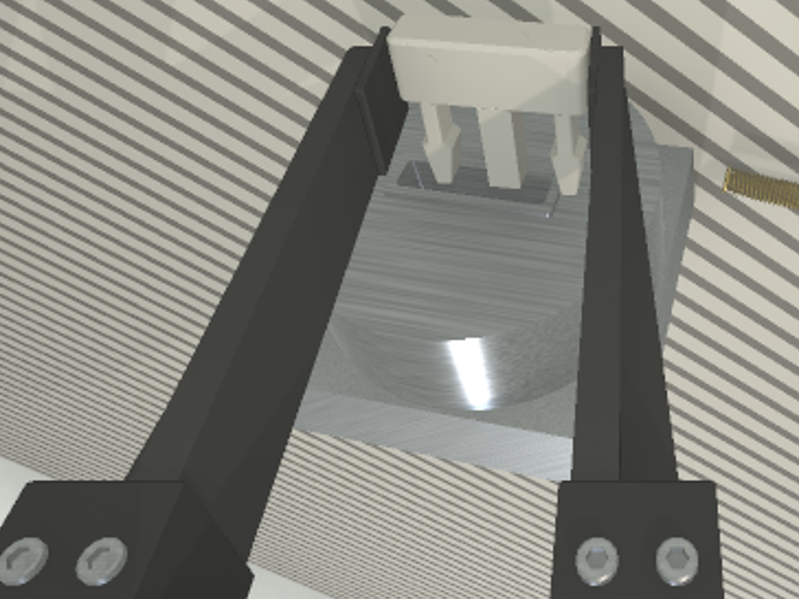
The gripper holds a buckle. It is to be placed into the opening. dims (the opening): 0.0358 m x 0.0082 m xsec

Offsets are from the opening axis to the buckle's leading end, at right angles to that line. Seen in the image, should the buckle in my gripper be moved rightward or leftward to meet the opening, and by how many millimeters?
Leftward, 8 mm

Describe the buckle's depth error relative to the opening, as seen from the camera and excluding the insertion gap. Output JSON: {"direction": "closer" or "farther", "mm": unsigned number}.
{"direction": "closer", "mm": 4}

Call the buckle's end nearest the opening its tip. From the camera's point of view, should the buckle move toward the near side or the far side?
Toward the far side.

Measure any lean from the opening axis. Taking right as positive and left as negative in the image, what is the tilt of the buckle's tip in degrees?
-3°

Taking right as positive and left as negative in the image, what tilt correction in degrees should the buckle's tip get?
3°

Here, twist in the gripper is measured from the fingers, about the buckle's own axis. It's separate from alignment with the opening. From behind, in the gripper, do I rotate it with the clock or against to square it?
against

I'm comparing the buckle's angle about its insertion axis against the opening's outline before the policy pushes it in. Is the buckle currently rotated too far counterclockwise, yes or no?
Yes.

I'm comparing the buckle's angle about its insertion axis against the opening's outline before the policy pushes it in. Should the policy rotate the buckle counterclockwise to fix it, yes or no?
No.
